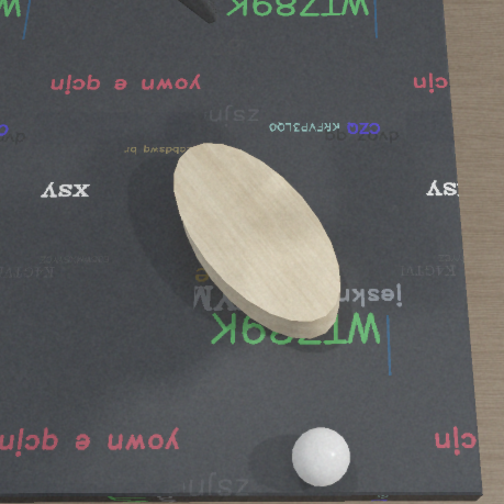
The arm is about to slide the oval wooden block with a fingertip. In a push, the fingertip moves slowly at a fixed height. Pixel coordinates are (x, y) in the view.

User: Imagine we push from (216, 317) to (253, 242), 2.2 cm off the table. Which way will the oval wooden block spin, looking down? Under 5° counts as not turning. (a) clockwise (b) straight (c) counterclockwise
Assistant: b

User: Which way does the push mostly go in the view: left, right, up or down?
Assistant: up
